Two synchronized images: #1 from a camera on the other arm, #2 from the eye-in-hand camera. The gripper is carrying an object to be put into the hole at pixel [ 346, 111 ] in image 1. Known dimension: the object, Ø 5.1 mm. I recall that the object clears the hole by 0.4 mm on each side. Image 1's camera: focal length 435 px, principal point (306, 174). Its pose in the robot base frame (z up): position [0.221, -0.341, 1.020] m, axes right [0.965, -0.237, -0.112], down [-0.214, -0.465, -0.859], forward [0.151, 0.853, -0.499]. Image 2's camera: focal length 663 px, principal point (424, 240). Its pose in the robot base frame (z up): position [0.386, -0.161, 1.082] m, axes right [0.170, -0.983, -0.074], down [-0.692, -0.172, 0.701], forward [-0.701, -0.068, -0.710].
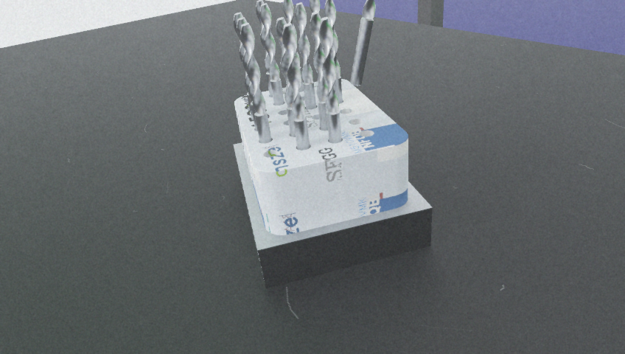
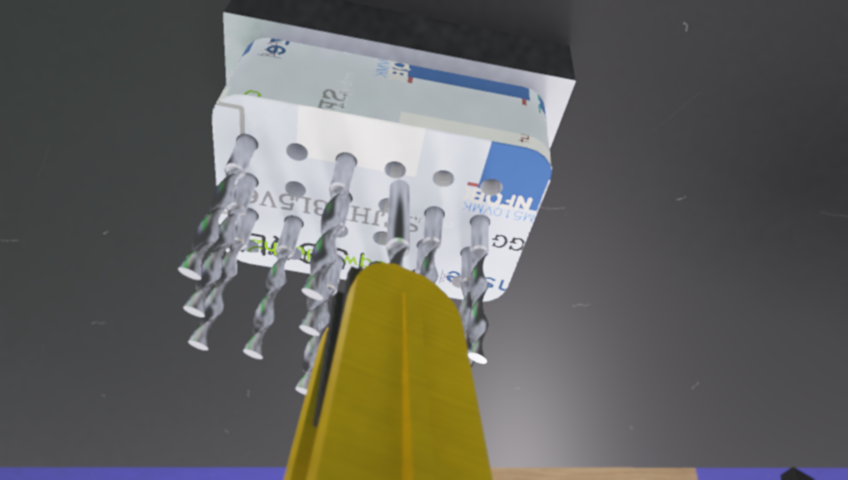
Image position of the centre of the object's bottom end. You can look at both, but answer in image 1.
(355, 84)
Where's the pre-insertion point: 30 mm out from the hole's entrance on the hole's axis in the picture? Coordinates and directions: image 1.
(341, 44)
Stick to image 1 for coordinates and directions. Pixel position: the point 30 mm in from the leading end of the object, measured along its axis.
(368, 12)
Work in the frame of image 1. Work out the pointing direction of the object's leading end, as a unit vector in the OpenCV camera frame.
[-0.12, 0.86, 0.50]
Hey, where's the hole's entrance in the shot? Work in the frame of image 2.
(395, 169)
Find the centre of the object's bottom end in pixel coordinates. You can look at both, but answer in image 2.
(399, 187)
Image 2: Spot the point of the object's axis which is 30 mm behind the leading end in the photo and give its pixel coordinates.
(397, 254)
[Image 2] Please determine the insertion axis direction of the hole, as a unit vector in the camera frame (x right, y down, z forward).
[0.07, -0.70, 0.71]
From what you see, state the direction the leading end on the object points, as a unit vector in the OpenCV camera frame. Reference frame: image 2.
[-0.02, -0.54, 0.84]
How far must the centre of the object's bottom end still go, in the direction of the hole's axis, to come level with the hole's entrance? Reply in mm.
12 mm
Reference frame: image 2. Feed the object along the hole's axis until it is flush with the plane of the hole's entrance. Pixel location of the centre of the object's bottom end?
(404, 157)
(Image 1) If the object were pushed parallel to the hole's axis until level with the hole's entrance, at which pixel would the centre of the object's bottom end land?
(357, 110)
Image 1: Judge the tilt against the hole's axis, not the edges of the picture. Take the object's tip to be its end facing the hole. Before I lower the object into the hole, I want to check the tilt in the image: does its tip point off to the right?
No
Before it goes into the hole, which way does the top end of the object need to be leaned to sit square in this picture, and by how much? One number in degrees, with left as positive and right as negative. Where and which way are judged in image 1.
13°
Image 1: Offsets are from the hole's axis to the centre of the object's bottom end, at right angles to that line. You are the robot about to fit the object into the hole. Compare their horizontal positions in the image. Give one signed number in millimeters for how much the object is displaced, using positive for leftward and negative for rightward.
-5 mm
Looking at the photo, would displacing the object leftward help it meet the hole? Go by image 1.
Yes
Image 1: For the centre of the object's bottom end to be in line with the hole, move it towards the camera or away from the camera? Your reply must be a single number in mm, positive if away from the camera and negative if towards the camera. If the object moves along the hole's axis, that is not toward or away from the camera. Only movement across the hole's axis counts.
0
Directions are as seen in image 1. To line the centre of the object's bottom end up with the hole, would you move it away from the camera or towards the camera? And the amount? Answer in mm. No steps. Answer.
0 mm
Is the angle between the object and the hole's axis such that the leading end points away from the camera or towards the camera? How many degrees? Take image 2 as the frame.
Away, 13 degrees
